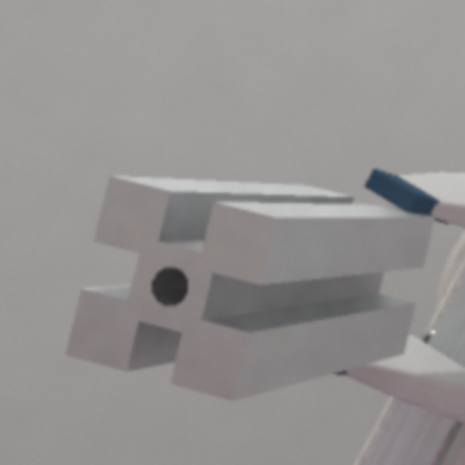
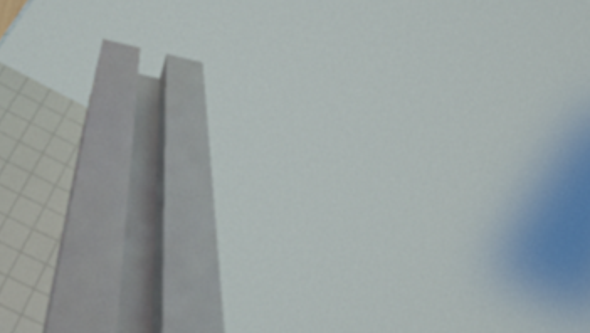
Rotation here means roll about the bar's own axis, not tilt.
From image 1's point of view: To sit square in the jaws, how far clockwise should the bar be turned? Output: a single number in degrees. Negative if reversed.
16
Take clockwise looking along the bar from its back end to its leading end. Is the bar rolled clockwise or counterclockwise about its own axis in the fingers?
Clockwise
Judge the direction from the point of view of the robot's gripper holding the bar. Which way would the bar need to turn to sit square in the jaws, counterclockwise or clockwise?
Counterclockwise
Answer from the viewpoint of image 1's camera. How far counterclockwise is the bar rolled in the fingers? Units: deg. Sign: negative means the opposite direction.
16
